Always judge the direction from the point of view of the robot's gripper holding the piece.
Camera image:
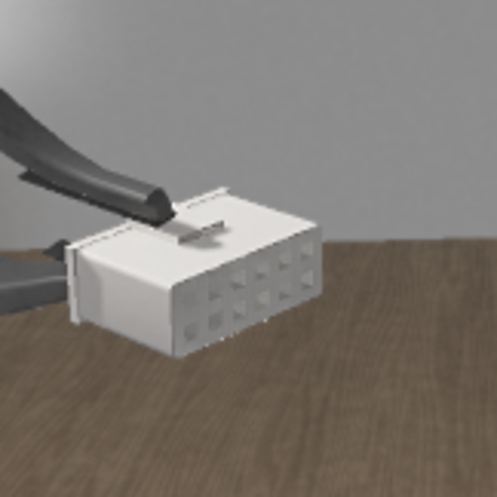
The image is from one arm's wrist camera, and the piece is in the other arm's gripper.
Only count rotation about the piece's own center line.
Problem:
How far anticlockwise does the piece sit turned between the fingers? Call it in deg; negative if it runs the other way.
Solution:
15
